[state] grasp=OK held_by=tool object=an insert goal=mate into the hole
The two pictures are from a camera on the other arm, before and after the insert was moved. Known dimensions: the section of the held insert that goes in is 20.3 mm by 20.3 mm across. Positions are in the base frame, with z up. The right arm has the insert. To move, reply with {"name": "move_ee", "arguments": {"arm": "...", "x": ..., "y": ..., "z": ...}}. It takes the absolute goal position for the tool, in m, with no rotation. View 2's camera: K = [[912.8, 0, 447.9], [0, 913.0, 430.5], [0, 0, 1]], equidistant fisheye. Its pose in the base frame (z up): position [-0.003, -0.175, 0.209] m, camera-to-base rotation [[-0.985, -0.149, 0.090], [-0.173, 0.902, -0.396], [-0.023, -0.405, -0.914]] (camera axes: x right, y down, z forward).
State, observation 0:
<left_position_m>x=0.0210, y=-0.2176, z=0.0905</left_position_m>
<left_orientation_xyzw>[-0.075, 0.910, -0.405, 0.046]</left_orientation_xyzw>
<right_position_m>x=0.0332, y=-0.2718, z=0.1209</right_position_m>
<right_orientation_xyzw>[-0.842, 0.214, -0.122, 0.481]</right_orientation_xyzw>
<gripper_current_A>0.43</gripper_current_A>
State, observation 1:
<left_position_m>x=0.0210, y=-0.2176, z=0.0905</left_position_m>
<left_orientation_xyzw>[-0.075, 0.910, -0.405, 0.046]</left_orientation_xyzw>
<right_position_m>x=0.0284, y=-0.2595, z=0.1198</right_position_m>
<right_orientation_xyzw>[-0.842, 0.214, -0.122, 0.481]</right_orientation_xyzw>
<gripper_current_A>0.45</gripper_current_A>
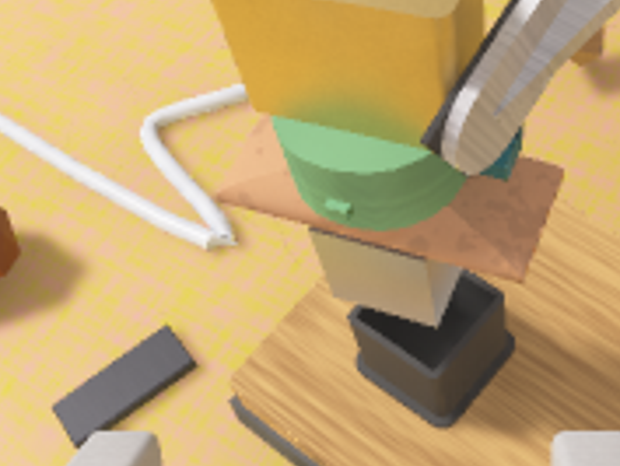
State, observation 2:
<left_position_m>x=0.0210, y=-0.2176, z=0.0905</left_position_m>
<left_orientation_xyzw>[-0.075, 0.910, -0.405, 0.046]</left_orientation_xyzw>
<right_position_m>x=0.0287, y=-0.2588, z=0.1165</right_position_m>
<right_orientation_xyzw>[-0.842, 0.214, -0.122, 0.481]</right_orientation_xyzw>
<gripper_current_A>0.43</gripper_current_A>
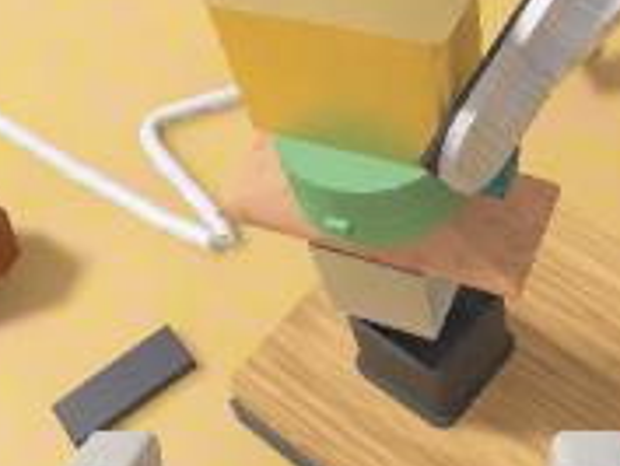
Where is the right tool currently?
x=0.0287, y=-0.2588, z=0.1165

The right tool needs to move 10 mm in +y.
{"name": "move_ee", "arguments": {"arm": "right", "x": 0.0287, "y": -0.2488, "z": 0.1165}}
